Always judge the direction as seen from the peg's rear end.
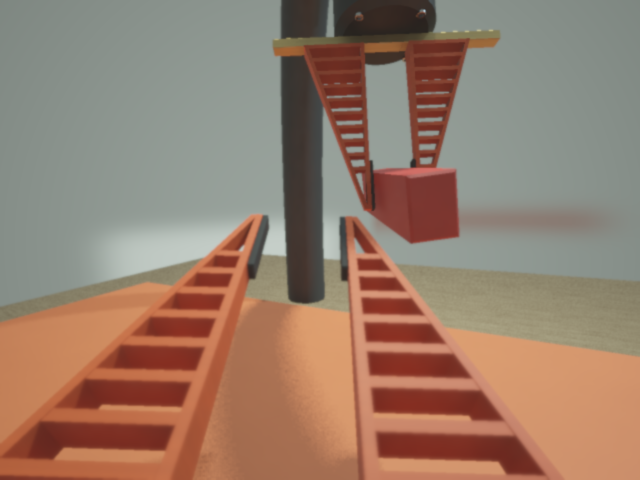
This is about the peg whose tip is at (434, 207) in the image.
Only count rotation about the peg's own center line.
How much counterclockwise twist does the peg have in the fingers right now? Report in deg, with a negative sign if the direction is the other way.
-5.7

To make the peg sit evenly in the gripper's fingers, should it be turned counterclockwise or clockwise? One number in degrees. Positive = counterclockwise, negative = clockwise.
5.7
